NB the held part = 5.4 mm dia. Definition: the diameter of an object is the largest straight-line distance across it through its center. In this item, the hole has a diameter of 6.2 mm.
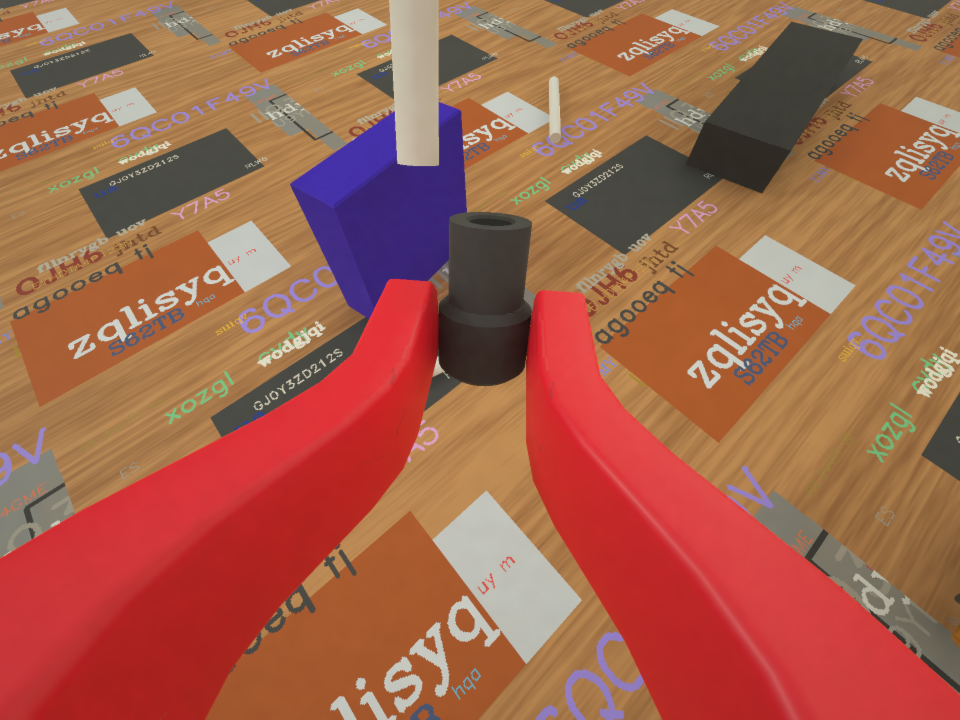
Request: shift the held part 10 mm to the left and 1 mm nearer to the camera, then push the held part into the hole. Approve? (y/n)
No. That move goes the wrong way. Move the held part 10 mm to the right and 1 mm nearer to the camera. Then guide it straight in.
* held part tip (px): (418, 163)
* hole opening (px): (490, 220)
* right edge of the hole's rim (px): (512, 221)
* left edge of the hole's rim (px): (468, 219)
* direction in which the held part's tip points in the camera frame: [-0.05, 0.86, 0.51]
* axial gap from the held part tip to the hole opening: 7 mm
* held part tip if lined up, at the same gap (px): (494, 168)
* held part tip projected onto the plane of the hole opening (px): (419, 215)
